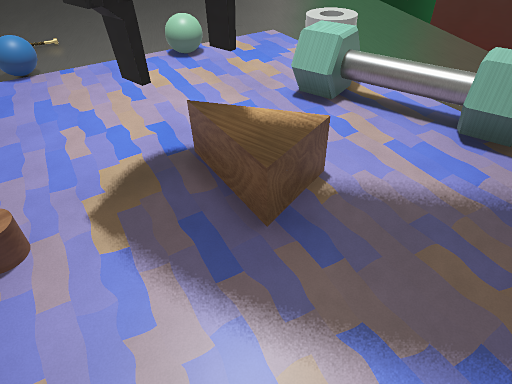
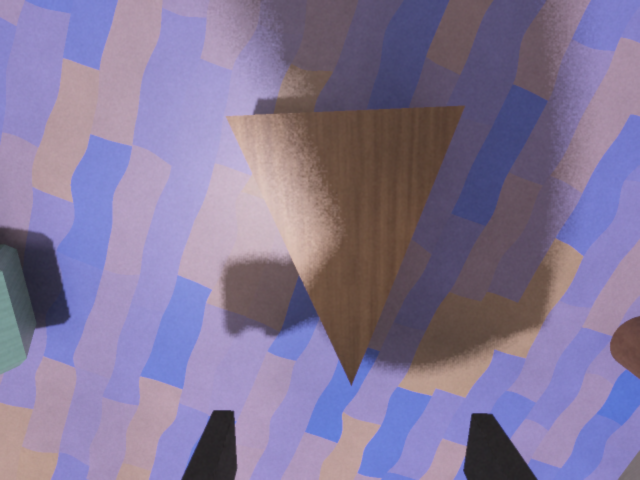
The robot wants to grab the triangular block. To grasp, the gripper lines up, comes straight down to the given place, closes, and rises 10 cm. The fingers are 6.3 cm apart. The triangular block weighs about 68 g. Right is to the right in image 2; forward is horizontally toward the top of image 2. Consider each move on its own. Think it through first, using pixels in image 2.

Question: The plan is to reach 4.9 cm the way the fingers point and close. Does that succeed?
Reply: Open fingertips: (261, 344) and (421, 346)
Their height above the table: 1.5 cm
Way in: clear.
The fingers overlap it by 2.5 cm from their tips.
Width at the pads: 0.6 cm
Once gripped, the pads press on it about 20° from head-on.
Weight: about 68 g
Center of mass: (343, 203), 5.3 cm horizontally from the middle of where it's gripped
The pads can hold that.
Answer: Yes.

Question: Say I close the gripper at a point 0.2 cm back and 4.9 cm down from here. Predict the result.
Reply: Open fingertips: (261, 349) and (421, 351)
Their height above the table: 1.5 cm
Way in: clear.
The fingers overlap it by 2.5 cm from their tips.
Width at the pads: 0.4 cm
Once gripped, the pads press on it about 20° from head-on.
Weight: about 68 g
Center of mass: (343, 203), 5.4 cm horizontally from the middle of where it's gripped
The pads can hold that.
Answer: It's held firmly, and lifts cleanly.

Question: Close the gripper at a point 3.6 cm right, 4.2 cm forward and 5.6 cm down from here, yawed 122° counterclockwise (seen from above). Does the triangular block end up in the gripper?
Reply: Open fingertips: (398, 164) and (471, 302)
Their height above the table: 0.8 cm
Way in: a finger hits the triangular block at (381, 176).
Answer: No

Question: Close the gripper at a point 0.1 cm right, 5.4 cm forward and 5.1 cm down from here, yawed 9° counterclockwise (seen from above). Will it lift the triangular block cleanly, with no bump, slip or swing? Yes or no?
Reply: Open fingertips: (259, 222) and (432, 199)
Their height above the table: 1.3 cm
Way in: clear.
The fingers overlap it by 2.7 cm from their tips.
Width at the pads: 4.6 cm
Once gripped, the pads press on it about 20° from head-on.
Weight: about 68 g
Center of mass: (343, 203), 0.4 cm horizontally from the middle of where it's gripped
The pads can hold that.
Answer: Yes

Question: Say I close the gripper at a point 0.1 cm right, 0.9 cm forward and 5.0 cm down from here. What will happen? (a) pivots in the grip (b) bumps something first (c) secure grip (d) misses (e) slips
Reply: Open fingertips: (262, 322) and (424, 324)
Their height above the table: 1.4 cm
Way in: clear.
The fingers overlap it by 2.6 cm from their tips.
Width at the pads: 1.3 cm
Once gripped, the pads press on it about 20° from head-on.
Weight: about 68 g
Center of mass: (343, 203), 4.8 cm horizontally from the middle of where it's gripped
The pads can hold that.
Answer: c

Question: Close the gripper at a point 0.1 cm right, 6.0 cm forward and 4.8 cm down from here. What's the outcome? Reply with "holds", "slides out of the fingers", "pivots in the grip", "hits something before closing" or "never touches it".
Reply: Open fingertips: (256, 192) and (437, 194)
Their height above the table: 1.6 cm
Way in: clear.
The fingers overlap it by 2.4 cm from their tips.
Width at the pads: 5.1 cm
Once gripped, the pads press on it about 20° from head-on.
Weight: about 68 g
Center of mass: (343, 203), 0.3 cm horizontally from the middle of where it's gripped
The pads can hold that.
Answer: holds

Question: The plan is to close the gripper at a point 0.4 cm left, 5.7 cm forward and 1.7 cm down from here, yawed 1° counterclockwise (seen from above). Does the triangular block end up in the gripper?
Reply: Open fingertips: (223, 225) and (452, 224)
Their height above the table: 4.6 cm
Way in: clear.
Between the pads: nothing. They close 0.7 cm short of it.
Answer: No.

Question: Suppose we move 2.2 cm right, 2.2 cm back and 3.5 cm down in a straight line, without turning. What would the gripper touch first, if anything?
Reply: Path of the gripper's tip: (351, 441) to (402, 417)
Height above the table: 6.4 cm to 2.9 cm
Nothing is in the way.
Answer: Nothing
